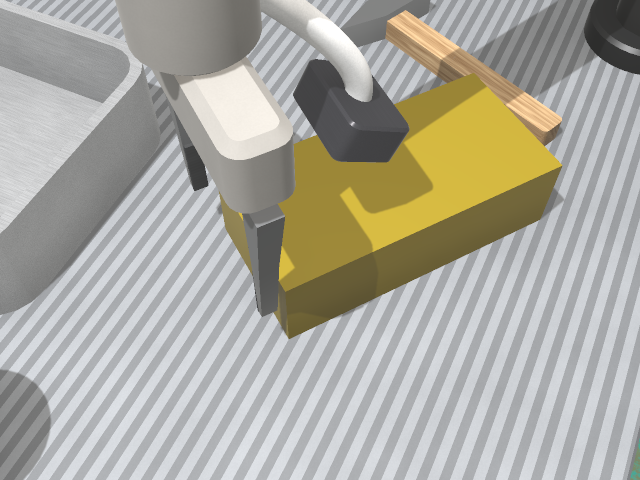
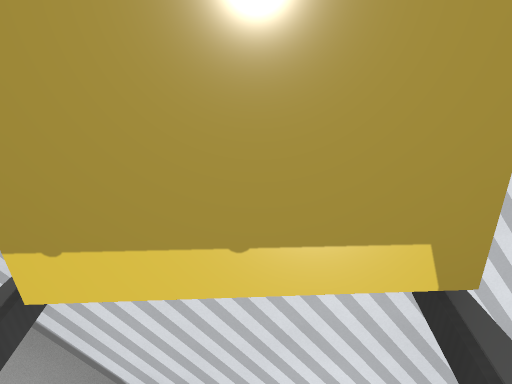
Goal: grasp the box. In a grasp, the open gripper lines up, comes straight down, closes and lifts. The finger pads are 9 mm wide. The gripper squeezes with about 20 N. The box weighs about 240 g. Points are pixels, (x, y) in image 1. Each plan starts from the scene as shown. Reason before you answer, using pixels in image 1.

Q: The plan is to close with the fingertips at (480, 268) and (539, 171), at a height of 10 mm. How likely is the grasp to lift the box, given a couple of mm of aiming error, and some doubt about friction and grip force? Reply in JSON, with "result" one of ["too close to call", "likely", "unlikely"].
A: Way in: clear.
The fingers overlap it by 45 mm from their tips.
They meet a corner or a slope.
That's too steep for friction to hold.
Answer: {"result": "unlikely"}

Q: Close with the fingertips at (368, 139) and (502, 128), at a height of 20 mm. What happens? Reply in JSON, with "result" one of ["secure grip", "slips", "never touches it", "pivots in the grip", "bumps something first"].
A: Way in: clear.
The fingers overlap it by 35 mm from their tips.
They meet a corner or a slope.
That's too steep for friction to hold.
Answer: {"result": "slips"}
